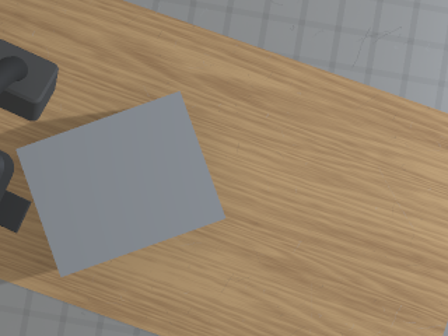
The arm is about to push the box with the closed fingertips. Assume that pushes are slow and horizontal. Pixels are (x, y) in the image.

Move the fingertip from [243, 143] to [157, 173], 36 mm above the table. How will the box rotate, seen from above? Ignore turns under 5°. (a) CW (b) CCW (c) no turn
c
